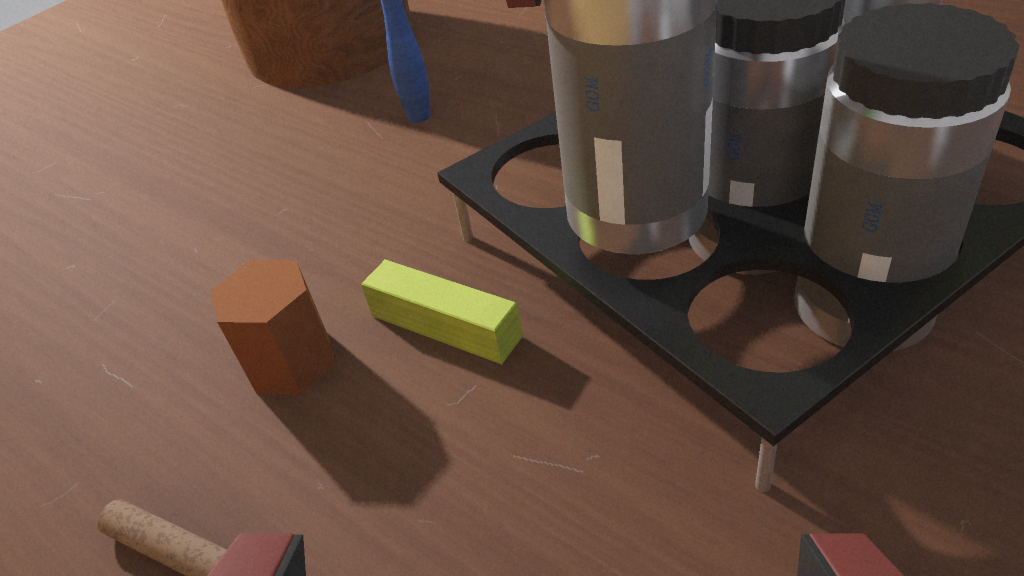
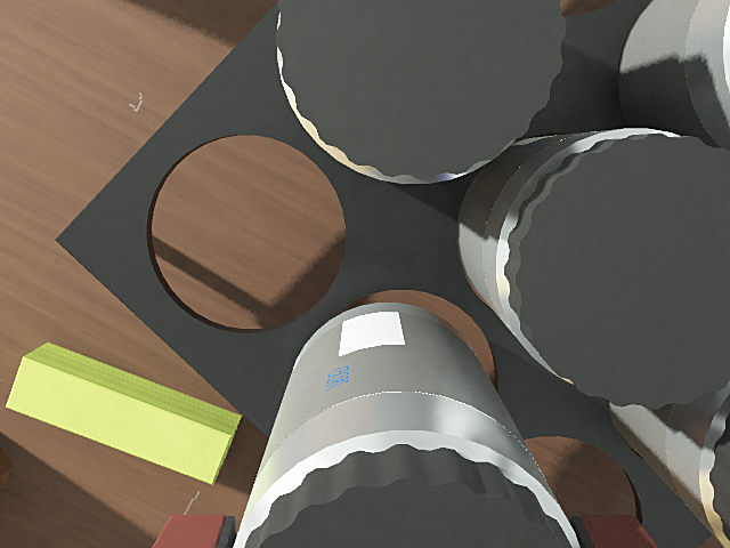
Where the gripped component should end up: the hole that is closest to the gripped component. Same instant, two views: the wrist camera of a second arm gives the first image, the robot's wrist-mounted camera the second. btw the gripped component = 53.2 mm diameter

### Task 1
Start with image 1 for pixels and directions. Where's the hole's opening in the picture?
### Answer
[647, 231]

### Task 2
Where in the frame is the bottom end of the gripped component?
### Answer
[636, 211]

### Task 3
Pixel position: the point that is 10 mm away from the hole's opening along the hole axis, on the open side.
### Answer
[647, 211]

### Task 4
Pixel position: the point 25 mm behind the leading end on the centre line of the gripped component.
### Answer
[634, 157]

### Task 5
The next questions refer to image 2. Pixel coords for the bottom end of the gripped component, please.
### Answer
[387, 397]

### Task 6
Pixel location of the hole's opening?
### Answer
[401, 385]

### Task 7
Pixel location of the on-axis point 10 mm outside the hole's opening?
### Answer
[402, 395]

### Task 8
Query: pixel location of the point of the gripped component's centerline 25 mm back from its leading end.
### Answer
[390, 428]

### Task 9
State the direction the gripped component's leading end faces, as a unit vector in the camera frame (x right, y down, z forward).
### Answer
[0.00, -0.15, 0.99]

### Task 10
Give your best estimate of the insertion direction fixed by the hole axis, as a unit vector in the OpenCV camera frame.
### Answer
[0.00, -0.15, 0.99]

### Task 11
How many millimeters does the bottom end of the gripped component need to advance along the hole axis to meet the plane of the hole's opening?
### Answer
10 mm

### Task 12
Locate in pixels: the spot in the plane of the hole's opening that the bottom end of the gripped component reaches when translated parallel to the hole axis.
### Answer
[386, 387]

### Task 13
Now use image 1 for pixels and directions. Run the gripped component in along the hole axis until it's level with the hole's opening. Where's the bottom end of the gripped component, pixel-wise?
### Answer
[637, 232]

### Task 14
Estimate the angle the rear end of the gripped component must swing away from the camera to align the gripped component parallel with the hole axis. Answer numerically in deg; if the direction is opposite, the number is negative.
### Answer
0
